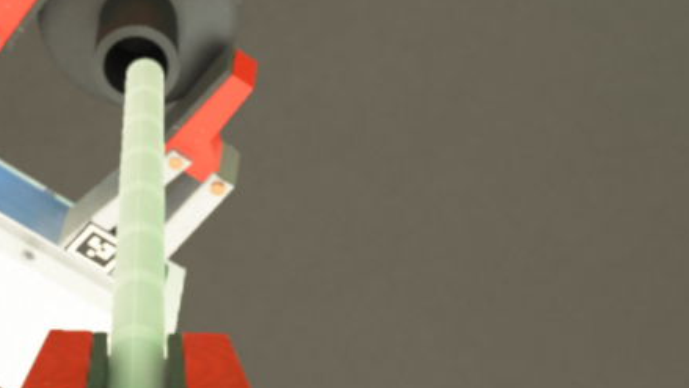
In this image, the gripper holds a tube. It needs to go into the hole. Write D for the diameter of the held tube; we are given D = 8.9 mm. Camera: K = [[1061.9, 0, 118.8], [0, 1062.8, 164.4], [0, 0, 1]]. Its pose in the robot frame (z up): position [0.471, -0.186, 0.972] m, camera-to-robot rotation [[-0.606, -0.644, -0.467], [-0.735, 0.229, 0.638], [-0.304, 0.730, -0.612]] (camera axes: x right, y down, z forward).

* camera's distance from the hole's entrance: 26.6 cm

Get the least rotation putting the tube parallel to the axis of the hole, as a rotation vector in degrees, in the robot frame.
[0, 0, 0]
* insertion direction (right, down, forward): [0.03, -0.47, 0.88]
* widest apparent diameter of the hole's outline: 66 px
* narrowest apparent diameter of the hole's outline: 61 px

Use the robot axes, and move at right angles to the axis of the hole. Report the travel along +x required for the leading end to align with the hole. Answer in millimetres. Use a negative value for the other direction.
+2.7

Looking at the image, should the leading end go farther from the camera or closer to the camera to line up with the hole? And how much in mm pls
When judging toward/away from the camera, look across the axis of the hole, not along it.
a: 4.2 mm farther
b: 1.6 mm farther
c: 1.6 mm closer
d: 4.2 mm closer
c

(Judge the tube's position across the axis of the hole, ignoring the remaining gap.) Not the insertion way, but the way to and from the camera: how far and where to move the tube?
1.6 mm closer to the camera
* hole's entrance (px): [135, 66]

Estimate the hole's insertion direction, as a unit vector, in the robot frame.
[-0.13, 0.43, -0.89]
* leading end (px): [145, 75]
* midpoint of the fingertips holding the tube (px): [136, 369]
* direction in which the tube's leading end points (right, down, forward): [0.03, -0.47, 0.88]
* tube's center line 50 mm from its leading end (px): [142, 172]

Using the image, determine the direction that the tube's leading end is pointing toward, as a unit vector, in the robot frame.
[-0.13, 0.43, -0.89]
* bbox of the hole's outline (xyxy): [103, 35, 168, 96]
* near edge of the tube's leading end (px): [145, 59]
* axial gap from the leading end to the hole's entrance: 1.7 mm
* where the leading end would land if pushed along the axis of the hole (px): [145, 73]

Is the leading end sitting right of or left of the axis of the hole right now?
right

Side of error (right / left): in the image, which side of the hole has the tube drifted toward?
Right
